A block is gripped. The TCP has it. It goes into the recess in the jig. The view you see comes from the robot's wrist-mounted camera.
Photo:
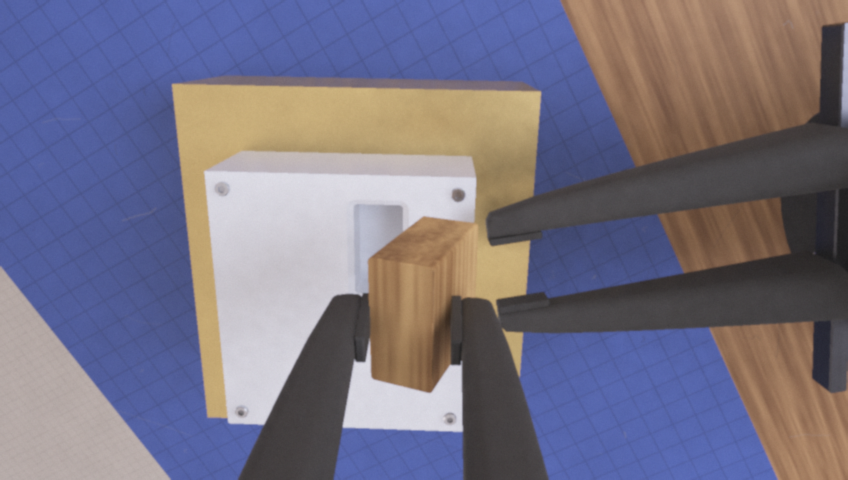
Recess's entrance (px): (377,252)
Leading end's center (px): (448,274)
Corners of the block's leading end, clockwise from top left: (421,215), (478,223), (474,332), (420,321)
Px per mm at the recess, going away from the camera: 2.9
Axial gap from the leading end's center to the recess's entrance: 41 mm
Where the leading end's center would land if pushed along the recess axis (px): (447,229)
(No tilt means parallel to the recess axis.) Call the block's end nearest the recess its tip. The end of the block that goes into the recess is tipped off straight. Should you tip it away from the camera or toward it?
away
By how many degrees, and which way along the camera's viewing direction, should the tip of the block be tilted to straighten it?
6° away from the camera
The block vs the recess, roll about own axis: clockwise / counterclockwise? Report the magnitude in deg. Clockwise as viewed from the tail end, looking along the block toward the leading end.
0°
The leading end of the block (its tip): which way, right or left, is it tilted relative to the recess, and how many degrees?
Right, 19°
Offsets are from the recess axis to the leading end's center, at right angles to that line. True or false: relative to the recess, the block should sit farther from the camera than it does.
True
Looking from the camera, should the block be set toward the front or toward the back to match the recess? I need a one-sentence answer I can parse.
It should be set toward the back.
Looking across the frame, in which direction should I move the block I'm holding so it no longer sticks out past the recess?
To the left.
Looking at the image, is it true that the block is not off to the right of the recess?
No
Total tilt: 20°
